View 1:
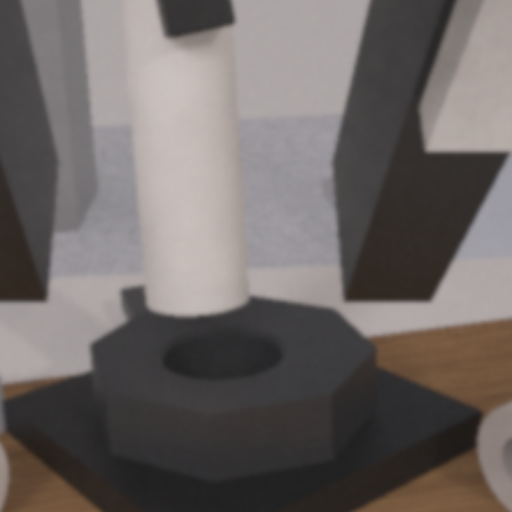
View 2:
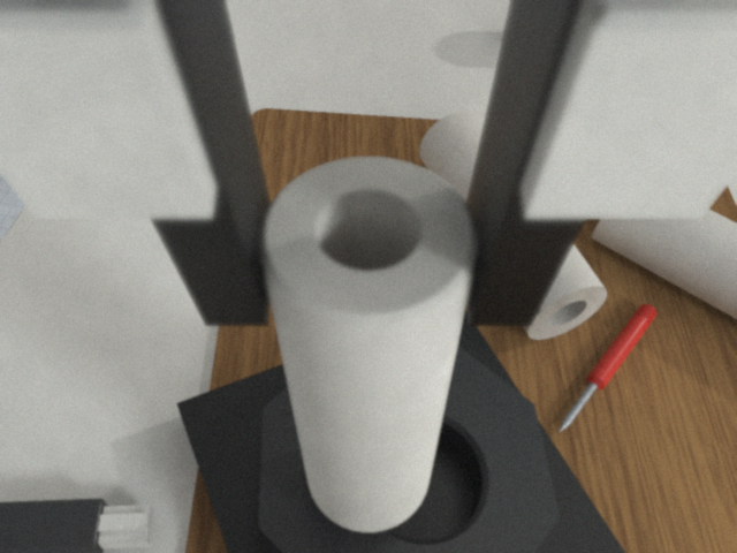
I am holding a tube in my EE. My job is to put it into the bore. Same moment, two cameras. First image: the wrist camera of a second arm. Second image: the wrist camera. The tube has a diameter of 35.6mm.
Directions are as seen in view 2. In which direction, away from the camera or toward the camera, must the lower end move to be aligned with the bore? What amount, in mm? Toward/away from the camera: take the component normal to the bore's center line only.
away, 10 mm

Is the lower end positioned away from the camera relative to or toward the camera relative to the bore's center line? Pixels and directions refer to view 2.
toward

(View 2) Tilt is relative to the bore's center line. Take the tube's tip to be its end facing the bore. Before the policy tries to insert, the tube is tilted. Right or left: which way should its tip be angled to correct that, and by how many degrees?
Left, 5 degrees
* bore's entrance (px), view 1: (222, 351)
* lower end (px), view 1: (198, 299)
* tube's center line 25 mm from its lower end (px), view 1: (192, 229)
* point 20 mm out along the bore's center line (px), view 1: (219, 295)
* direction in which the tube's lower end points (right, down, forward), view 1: [0.07, 0.98, 0.20]
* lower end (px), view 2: (368, 469)
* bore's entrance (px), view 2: (420, 472)
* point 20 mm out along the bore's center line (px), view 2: (431, 447)
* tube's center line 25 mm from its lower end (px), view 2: (368, 434)
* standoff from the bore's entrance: 13 mm
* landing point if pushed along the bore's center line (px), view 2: (364, 484)
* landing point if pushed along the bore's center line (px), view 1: (200, 333)
